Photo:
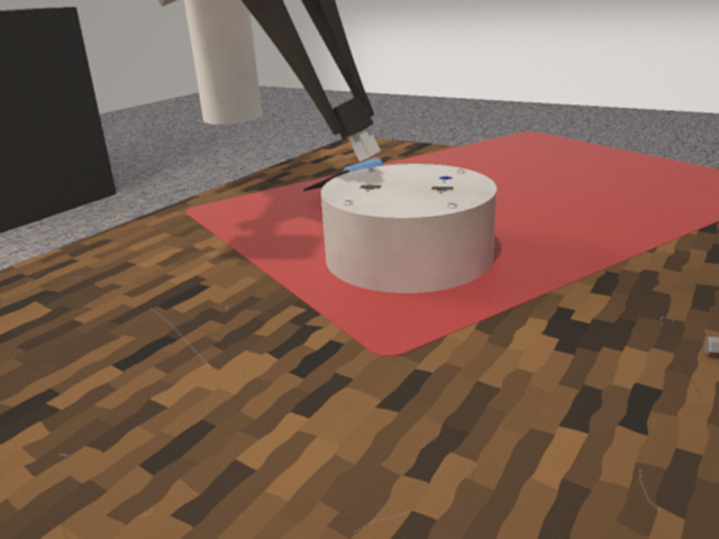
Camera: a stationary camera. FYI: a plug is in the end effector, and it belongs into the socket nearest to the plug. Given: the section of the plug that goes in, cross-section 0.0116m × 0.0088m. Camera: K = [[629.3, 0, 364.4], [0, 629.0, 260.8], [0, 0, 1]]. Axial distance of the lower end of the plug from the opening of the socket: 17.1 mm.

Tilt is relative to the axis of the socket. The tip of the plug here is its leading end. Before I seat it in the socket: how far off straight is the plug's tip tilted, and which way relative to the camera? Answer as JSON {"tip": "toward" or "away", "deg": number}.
{"tip": "toward", "deg": 11.7}
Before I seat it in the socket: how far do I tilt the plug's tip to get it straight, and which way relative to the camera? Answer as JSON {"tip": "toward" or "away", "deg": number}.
{"tip": "away", "deg": 11.7}
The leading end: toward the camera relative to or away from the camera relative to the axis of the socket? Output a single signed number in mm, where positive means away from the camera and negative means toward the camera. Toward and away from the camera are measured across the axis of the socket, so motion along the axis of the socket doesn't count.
2.9
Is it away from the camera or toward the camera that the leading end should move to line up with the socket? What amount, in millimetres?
2.9 mm toward
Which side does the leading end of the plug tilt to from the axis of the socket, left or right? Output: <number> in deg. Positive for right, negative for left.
24.3
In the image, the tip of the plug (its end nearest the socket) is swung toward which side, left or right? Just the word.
right
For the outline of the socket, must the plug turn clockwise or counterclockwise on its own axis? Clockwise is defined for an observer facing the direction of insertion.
clockwise
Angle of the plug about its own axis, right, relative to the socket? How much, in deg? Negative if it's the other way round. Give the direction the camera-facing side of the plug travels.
38.4
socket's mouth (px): (370, 186)
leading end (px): (370, 156)
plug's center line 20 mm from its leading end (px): (354, 123)
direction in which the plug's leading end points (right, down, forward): [0.45, 0.87, 0.19]
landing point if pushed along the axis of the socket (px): (371, 185)
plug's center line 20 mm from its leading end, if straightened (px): (368, 120)
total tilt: 26.8°
